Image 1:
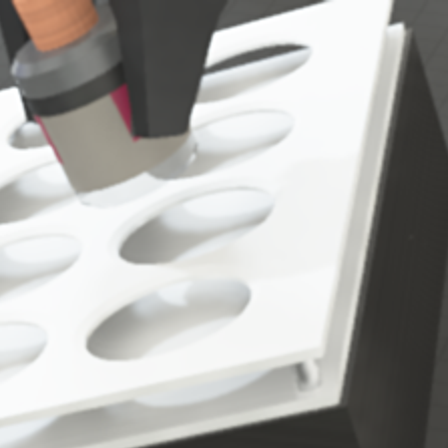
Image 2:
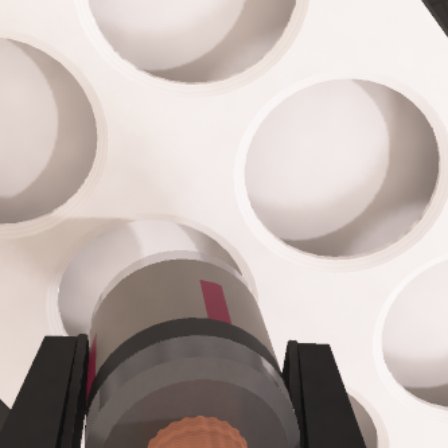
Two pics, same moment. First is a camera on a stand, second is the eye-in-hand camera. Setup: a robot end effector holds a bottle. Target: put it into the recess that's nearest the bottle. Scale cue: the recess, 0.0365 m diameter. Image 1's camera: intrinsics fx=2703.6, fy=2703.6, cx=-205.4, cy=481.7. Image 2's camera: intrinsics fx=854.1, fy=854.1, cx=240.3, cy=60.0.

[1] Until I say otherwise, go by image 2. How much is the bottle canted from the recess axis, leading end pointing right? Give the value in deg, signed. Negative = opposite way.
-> -5

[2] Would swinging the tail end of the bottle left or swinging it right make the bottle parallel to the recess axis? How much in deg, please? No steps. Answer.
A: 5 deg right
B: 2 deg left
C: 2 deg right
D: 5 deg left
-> D

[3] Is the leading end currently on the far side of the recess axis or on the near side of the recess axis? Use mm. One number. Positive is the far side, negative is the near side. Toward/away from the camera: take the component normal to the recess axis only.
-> -6.3

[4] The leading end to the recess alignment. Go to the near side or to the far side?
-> Far side

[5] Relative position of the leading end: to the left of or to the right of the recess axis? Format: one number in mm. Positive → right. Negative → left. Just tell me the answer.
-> 4.2

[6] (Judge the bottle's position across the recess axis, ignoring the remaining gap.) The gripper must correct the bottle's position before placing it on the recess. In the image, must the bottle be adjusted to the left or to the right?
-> To the left

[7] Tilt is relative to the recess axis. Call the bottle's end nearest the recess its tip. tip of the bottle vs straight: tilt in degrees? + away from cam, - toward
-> +5°

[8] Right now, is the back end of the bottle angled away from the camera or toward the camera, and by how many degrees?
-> Toward the camera, 5 degrees
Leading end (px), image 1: (141, 177)
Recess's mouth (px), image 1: (193, 220)
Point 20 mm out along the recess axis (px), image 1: (165, 139)
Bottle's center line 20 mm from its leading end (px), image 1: (102, 99)
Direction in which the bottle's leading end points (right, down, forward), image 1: [0.48, 0.81, 0.35]
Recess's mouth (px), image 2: (152, 309)
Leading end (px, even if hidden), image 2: (175, 323)
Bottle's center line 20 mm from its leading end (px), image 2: (184, 390)
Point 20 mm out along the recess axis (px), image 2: (146, 377)
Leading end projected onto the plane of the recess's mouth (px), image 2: (177, 281)
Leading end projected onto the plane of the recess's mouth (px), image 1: (160, 231)

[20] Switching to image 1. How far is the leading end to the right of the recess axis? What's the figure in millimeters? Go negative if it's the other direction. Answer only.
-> -7.6

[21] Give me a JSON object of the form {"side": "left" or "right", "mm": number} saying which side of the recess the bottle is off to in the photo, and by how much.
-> {"side": "left", "mm": 7.6}
